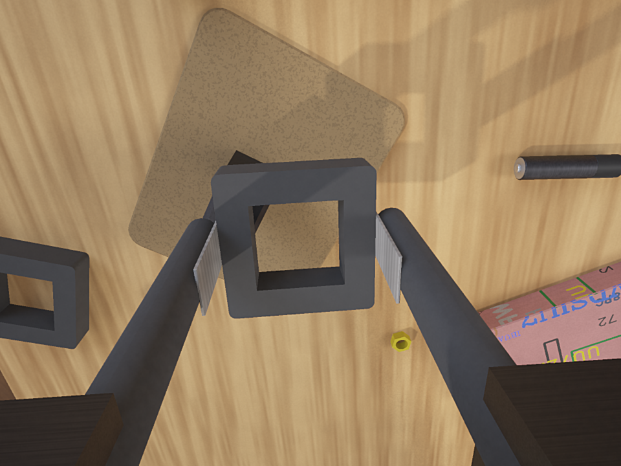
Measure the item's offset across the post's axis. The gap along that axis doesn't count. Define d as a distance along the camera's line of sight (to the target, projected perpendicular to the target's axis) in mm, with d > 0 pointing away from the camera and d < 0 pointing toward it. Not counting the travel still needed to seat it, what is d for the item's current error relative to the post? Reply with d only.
1.1
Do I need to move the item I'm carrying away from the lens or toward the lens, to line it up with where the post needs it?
I need to move it toward the lens.
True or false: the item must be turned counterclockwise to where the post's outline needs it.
False
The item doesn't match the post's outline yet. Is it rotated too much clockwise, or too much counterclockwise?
It's rotated too much counterclockwise.
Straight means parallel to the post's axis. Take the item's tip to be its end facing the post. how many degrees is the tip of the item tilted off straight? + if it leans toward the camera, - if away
-5°
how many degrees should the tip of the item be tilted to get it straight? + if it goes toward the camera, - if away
+5°
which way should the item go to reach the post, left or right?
left
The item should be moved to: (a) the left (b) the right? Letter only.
a
